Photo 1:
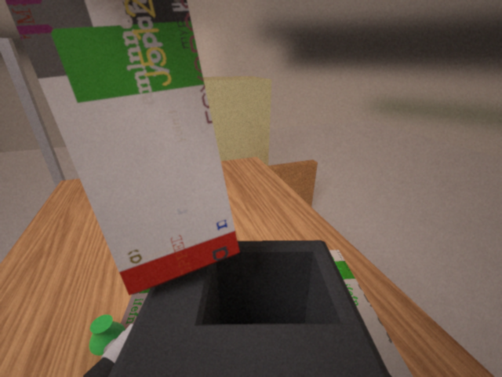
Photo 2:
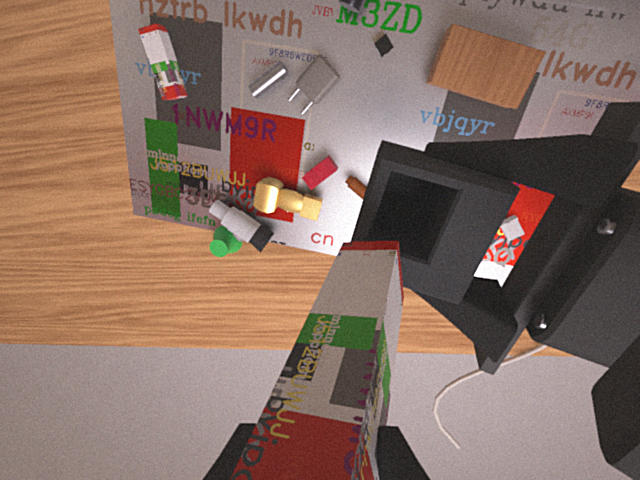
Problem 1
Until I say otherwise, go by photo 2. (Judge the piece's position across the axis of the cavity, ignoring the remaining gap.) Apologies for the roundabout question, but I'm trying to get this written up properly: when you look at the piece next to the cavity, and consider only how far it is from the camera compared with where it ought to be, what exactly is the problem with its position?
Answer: It's too far from the camera
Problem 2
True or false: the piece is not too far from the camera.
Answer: False
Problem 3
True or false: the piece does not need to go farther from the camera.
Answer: True
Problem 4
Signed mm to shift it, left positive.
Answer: -10.2 mm
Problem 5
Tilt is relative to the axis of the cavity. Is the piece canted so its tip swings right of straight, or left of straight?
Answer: Right
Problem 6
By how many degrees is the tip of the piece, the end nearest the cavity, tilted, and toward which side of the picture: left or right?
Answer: 5° to the right
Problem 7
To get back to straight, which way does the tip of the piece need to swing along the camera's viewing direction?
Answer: Away from the camera
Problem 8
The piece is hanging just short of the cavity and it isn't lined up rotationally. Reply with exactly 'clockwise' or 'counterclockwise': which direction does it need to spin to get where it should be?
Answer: clockwise
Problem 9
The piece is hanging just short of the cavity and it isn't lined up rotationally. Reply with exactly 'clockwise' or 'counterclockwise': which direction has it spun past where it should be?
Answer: counterclockwise
